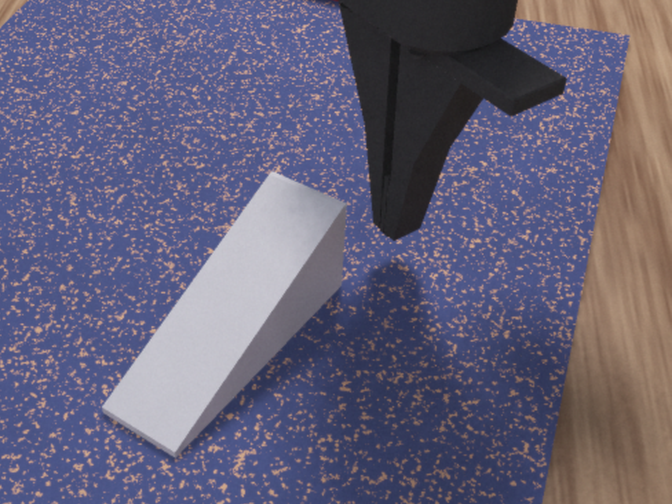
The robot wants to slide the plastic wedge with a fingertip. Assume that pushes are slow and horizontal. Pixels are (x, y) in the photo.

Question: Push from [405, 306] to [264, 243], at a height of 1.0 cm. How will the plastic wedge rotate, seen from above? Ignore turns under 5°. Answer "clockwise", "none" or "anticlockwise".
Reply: anticlockwise

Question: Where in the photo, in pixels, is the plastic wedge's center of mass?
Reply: [251, 296]
